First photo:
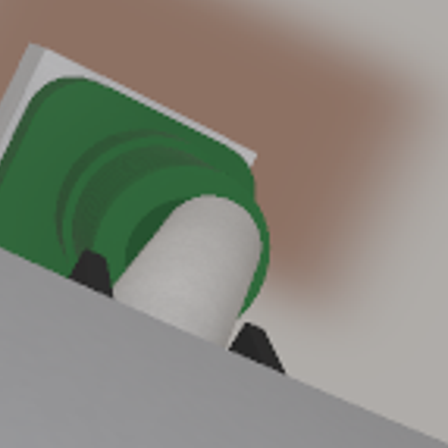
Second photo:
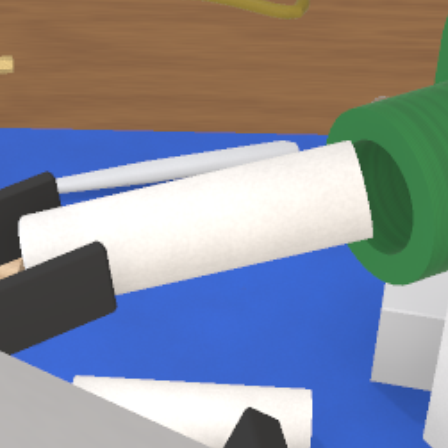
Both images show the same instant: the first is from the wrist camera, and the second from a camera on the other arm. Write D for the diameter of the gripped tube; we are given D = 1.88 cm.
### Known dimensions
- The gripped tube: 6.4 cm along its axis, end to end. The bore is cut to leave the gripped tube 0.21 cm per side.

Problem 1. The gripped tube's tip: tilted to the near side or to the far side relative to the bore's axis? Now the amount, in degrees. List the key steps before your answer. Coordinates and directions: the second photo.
If it were straight, the gripped tube would be seen about 59° from end-on
It's seen about 85° from end-on
Its rear end leans 85 - 59 = 26° to the far side, so its tip points to the near side
Answer: near side, 26 degrees
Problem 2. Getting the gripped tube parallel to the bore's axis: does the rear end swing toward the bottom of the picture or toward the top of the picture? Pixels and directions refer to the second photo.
down
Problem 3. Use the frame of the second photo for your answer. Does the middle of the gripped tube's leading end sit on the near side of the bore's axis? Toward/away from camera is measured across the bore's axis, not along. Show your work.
The second photo: tip at [360, 188], bore at [376, 197]
The first photo: tip at [210, 245], bore at [183, 257]
Let g be the gap along the axis, d the offset away from the second photo's camera, and s the offset downward in the second photo
s ≈ -2.4 mm
In the second photo it looks 2.3 mm out along the axis: 0.85 g + 0.52 d = 2.3
In the first photo it looks -5.2 mm across the axis (down is positive): 0.88 d + 0.48 s = -5.2
Solving: g = 5.5 mm, d = -4.6 mm
Answer: yes
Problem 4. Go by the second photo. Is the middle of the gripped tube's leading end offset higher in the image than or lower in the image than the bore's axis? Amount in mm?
higher, 2.4 mm
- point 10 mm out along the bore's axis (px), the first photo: [197, 271]
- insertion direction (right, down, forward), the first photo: [-0.11, -0.16, 0.98]
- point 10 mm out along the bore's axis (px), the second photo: [332, 211]
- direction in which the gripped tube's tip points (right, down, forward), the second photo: [0.97, -0.22, -0.10]
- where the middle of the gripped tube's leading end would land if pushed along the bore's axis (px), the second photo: [384, 181]
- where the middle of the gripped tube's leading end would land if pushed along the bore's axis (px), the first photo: [202, 238]
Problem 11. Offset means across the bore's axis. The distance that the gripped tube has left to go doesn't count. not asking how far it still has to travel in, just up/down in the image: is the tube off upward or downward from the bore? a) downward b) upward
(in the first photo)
b
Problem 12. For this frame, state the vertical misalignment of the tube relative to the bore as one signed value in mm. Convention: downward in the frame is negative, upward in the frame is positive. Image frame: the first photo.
+3.6 mm
